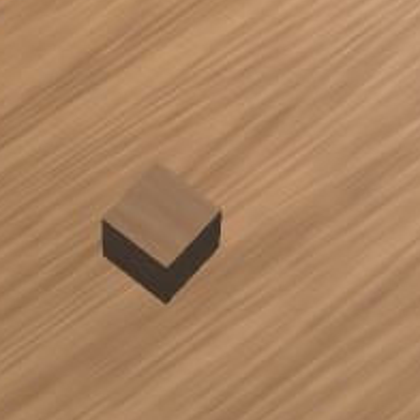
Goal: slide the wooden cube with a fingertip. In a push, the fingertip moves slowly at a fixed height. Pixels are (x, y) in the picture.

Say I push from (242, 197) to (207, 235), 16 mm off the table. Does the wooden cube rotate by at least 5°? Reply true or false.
true
